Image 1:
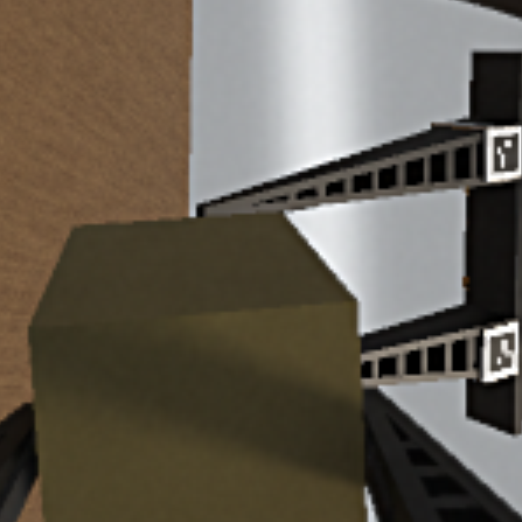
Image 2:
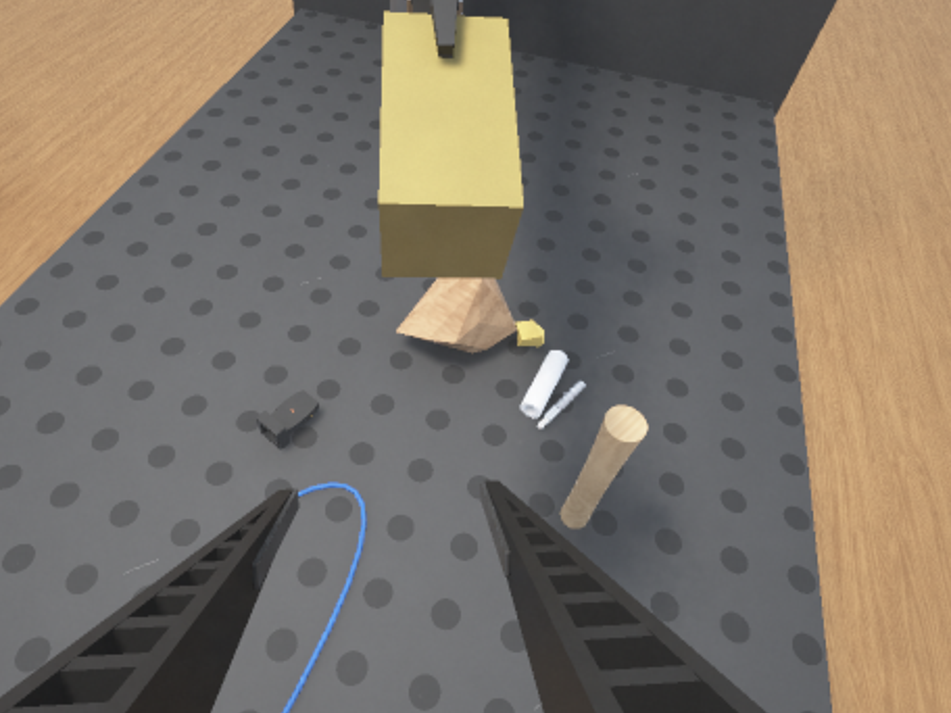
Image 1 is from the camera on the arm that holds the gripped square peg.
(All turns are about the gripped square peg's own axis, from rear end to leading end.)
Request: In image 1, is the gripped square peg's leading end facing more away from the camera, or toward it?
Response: Away
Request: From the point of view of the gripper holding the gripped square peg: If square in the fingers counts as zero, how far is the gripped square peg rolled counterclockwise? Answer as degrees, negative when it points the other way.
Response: 1
